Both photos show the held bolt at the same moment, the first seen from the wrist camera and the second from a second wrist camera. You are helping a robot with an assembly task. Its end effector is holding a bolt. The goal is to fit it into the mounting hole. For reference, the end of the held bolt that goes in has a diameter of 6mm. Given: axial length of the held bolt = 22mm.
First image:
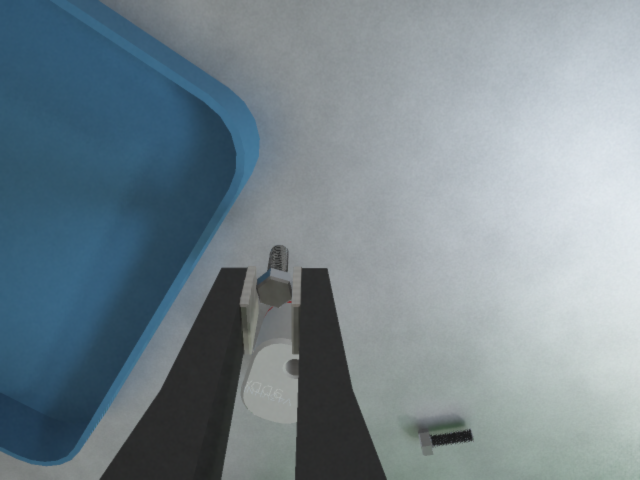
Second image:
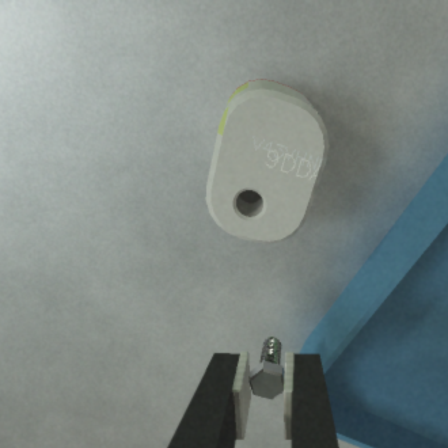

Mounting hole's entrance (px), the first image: [295, 368]
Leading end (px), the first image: [279, 252]
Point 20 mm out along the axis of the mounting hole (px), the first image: [287, 410]
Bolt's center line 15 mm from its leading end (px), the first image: [276, 278]
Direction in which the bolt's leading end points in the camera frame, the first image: [-0.02, -0.47, 0.88]
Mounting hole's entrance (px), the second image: [249, 204]
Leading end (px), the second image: [272, 344]
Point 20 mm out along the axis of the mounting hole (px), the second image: [248, 233]
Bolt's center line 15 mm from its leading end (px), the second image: [269, 370]
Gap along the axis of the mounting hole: 0.5 mm
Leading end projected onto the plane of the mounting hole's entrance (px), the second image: [272, 343]
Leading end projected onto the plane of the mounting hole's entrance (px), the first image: [279, 251]
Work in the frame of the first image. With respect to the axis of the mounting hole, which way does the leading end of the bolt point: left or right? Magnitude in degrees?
6° left
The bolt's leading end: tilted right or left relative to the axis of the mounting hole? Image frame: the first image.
Left
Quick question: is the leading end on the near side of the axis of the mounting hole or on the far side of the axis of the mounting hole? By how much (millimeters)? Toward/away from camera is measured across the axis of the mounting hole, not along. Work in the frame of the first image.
42.6 mm to the near side
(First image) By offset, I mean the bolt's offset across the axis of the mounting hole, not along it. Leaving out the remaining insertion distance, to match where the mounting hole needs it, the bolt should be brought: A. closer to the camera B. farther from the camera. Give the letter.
B
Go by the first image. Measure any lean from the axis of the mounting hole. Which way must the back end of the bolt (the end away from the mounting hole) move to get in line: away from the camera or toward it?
Toward it
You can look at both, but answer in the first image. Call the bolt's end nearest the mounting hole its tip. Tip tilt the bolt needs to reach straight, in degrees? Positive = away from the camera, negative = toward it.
+4°
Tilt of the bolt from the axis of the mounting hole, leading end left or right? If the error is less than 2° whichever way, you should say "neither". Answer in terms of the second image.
Right
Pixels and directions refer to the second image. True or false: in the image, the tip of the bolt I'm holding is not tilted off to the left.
True
